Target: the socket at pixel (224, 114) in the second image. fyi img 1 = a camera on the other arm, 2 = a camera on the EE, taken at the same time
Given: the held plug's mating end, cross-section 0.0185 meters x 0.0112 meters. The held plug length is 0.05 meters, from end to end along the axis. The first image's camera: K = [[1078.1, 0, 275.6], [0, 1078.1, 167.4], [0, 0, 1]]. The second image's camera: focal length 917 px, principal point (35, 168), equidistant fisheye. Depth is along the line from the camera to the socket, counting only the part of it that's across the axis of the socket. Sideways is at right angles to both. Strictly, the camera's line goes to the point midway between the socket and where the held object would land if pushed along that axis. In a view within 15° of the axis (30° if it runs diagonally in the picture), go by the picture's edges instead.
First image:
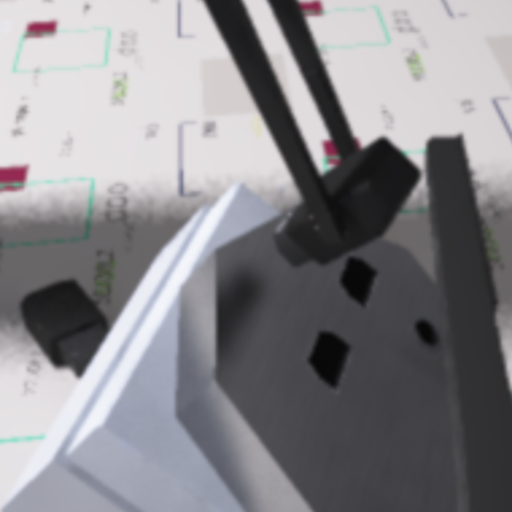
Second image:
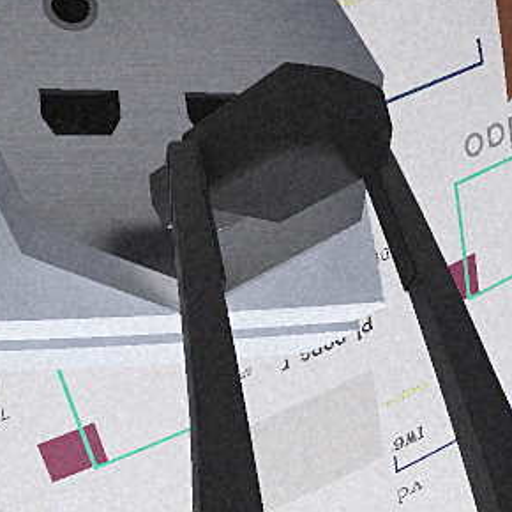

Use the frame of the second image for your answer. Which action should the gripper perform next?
Swing the held plug's tail end 19° to the left and 5° toward the bottom of the picture, pivoting on its tip. Turn it 3° anticlockwise, as seen from its tail end. Move the held plug 16.7 mm to the right and 29.4 mm toward the top of the picture. Then guide it straight in.
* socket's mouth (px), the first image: (329, 356)
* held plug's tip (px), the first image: (297, 233)
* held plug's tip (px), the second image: (185, 207)
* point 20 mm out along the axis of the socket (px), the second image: (256, 77)
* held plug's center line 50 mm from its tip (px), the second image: (359, 101)
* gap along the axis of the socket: 13.7 mm
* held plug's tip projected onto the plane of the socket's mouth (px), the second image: (165, 227)
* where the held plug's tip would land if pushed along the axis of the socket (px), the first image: (271, 258)
